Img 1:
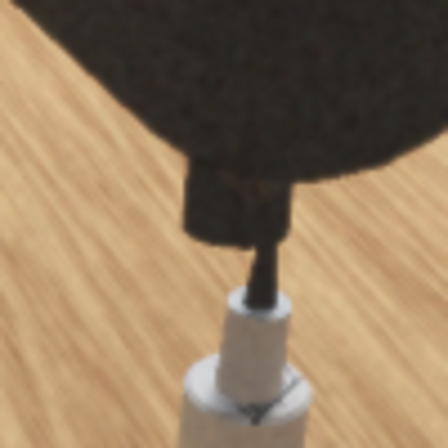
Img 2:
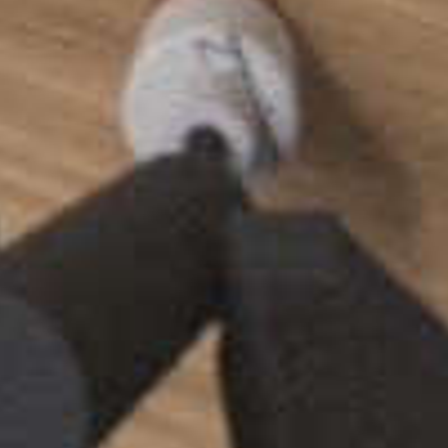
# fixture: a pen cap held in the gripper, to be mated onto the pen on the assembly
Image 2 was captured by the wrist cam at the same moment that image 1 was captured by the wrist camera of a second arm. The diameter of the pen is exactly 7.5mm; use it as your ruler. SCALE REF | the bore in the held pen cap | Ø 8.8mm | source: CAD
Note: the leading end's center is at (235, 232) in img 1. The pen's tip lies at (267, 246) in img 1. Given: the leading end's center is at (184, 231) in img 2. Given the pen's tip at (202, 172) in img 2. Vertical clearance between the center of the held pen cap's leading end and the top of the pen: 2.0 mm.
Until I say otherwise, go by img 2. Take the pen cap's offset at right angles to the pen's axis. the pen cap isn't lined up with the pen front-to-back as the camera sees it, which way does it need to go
forward, toward the camera

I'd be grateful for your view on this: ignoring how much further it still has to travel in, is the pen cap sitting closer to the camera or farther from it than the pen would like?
farther

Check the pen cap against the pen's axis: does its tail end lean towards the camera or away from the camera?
Towards

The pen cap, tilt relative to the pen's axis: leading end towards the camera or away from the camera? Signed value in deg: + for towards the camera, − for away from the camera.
-4

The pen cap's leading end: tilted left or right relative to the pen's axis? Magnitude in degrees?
Right, 11°

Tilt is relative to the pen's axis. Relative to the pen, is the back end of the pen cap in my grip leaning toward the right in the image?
No
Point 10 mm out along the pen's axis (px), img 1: (279, 161)
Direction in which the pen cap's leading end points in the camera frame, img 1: [-0.08, 0.95, 0.29]
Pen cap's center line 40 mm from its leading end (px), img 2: (20, 367)
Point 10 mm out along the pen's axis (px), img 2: (198, 212)
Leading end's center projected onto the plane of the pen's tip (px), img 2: (185, 223)
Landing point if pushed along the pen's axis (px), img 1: (233, 249)

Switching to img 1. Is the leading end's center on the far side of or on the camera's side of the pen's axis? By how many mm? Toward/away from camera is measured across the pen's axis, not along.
Camera's side, 1.7 mm

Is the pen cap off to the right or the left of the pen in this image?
The left

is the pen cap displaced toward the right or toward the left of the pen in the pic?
toward the left
